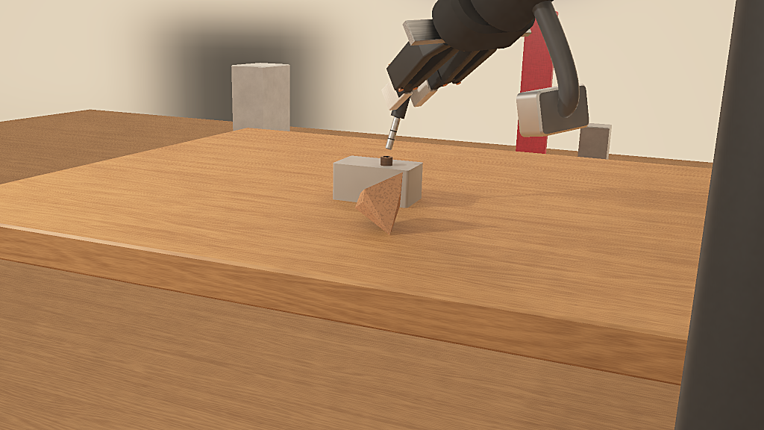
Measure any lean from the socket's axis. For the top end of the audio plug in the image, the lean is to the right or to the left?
right
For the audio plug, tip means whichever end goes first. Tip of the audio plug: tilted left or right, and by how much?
Left by 14°
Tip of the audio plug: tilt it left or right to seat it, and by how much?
Right by 14°
